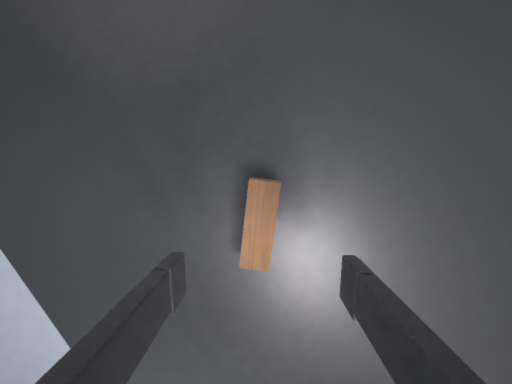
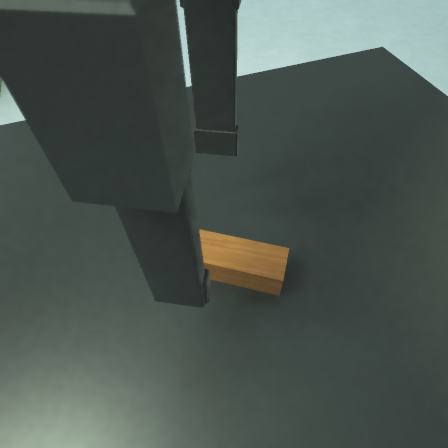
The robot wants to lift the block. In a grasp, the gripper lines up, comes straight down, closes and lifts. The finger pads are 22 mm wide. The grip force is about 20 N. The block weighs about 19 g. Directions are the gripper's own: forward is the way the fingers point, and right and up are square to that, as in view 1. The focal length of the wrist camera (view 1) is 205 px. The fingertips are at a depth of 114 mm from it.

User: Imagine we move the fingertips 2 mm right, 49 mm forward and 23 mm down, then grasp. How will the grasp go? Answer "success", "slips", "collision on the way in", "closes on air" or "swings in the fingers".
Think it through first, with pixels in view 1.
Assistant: Open fingertips: (211, 268) and (318, 270)
Their height above the table: 12 mm
Way in: clear.
The fingers overlap it by 8 mm from their tips.
Width at the pads: 22 mm
Once gripped, the pads press on it head-on.
Weight: about 19 g
Center of mass: (259, 223), 32 mm horizontally from the middle of where it's gripped
The pads can hold that.
Answer: success
